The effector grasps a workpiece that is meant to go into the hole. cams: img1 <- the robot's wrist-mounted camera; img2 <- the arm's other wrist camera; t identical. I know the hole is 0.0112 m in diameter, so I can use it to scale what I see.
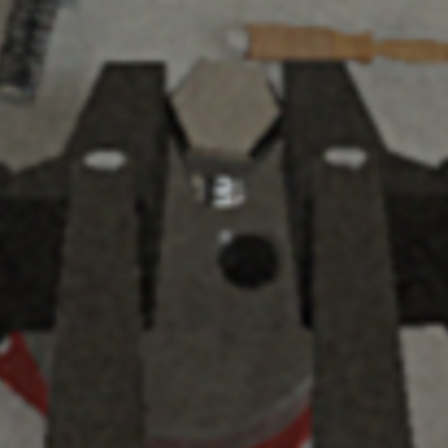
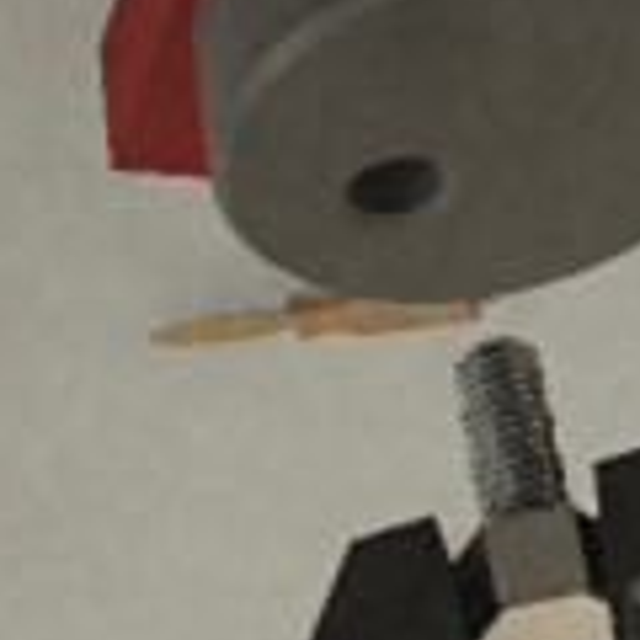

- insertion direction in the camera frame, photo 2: [-0.22, -0.86, 0.46]
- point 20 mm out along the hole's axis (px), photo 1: x=253, y=216
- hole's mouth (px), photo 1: x=248, y=258
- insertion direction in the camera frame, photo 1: [-0.03, 0.52, 0.85]
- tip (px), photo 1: x=218, y=182
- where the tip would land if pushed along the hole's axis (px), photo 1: x=216, y=229
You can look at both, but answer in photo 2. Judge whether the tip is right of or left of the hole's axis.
right
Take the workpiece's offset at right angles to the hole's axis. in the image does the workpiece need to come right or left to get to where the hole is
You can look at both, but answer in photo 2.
left
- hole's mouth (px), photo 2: x=398, y=195
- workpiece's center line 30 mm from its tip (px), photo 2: x=545, y=603
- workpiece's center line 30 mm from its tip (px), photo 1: x=224, y=113
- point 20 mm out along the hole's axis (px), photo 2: x=429, y=343
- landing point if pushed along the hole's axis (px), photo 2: x=459, y=206
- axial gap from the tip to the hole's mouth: 21 mm
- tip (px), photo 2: x=495, y=361
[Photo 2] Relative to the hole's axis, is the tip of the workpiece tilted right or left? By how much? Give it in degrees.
right, 1°
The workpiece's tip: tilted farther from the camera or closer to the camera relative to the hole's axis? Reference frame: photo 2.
farther
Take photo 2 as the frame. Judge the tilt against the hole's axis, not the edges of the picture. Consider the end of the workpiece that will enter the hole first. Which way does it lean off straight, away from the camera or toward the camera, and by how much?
Away from the camera, 4°
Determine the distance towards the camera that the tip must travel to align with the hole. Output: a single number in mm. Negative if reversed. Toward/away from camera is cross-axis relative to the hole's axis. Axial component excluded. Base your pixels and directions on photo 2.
5
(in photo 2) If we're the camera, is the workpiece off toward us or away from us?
away from us
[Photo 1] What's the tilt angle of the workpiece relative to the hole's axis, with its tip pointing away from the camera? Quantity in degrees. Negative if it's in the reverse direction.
4
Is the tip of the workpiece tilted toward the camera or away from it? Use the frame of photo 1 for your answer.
away
